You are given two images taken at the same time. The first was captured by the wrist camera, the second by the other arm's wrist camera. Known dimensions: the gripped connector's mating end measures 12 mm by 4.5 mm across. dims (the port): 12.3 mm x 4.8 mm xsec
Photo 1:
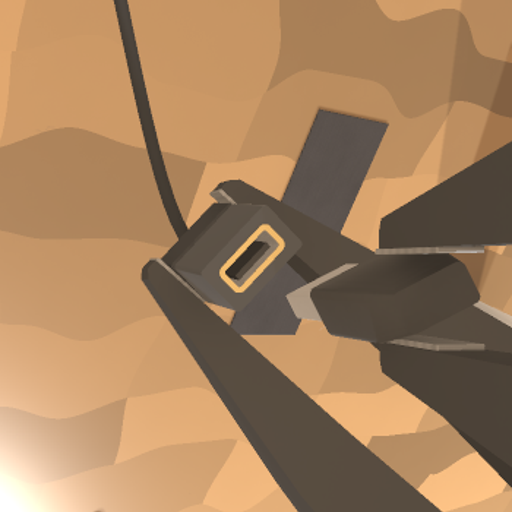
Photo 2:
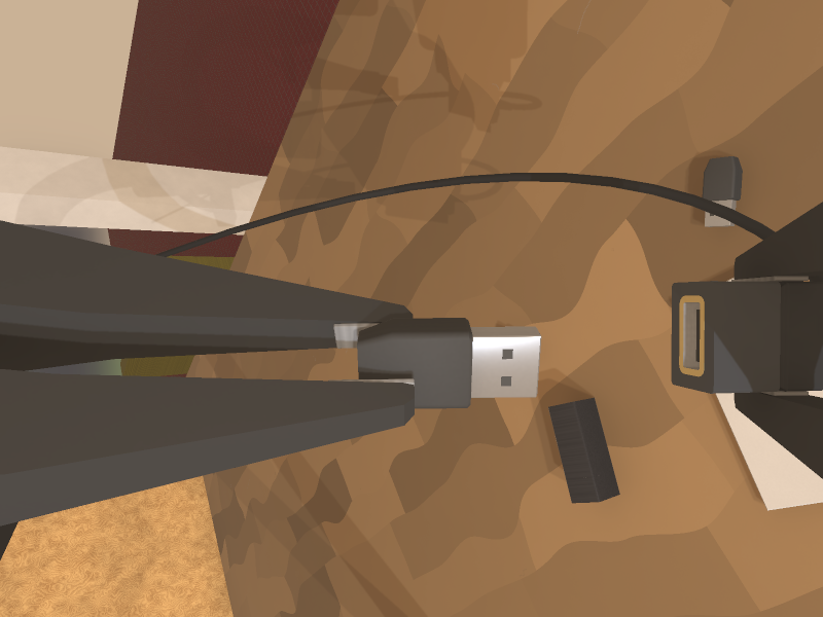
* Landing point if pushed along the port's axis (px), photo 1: (235, 272)
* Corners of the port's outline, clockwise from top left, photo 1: (264, 229), (279, 244), (239, 288), (224, 272)
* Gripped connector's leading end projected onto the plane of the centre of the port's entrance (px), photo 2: (689, 359)
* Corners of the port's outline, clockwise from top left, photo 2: (683, 302), (700, 302), (699, 370), (683, 367)
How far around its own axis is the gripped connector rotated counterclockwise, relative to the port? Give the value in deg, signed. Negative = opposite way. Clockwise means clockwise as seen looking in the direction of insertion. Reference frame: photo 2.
-19
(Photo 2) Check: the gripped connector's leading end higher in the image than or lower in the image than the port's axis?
Lower
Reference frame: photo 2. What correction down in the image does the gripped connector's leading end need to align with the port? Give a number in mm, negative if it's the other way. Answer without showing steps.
-4
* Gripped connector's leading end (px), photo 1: (321, 290)
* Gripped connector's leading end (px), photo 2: (536, 361)
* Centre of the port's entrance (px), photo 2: (691, 335)
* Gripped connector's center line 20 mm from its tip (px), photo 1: (387, 294)
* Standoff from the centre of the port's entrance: 30 mm
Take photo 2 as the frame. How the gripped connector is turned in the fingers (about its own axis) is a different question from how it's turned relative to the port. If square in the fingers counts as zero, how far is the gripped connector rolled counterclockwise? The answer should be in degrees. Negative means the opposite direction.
+27
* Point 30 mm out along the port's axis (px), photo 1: (342, 274)
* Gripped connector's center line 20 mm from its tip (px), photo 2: (424, 363)
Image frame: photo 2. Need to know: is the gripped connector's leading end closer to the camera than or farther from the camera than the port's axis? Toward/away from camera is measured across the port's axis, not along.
Farther
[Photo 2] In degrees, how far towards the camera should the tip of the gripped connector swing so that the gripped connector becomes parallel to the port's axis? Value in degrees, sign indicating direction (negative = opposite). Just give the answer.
-9
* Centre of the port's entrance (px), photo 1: (252, 258)
